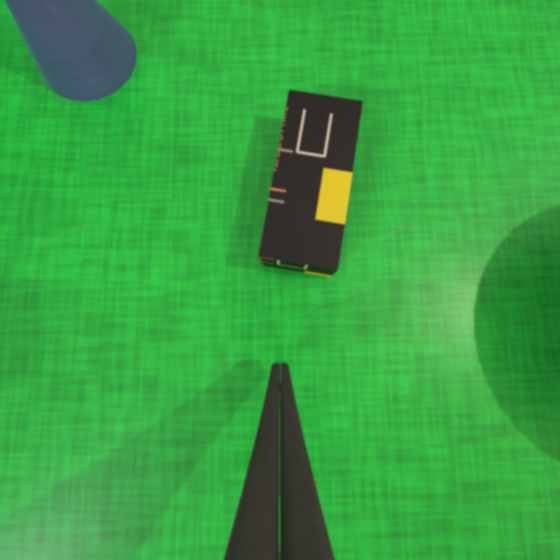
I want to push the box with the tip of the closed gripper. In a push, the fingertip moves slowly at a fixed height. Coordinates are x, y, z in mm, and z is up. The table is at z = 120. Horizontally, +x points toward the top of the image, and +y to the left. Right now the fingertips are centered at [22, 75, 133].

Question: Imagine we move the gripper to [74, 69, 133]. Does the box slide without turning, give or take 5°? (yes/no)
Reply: yes

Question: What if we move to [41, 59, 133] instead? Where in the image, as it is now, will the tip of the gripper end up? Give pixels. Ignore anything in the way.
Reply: [315, 326]

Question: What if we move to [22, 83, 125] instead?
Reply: [263, 366]

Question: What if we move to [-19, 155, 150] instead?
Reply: [58, 496]
